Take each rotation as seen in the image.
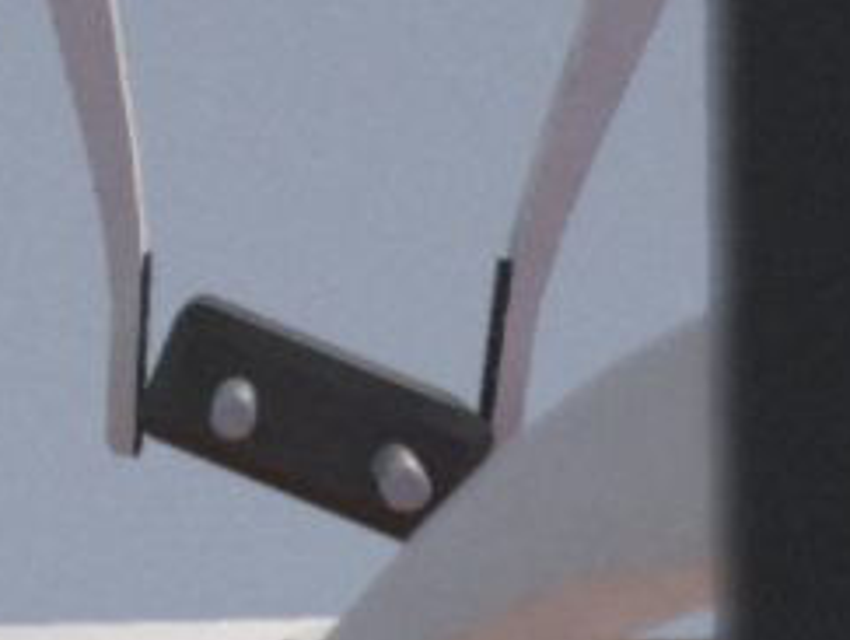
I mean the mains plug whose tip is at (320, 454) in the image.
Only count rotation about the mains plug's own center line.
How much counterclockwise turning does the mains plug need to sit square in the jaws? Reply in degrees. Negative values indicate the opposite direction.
20
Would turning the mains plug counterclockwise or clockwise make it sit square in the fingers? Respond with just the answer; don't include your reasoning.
counterclockwise
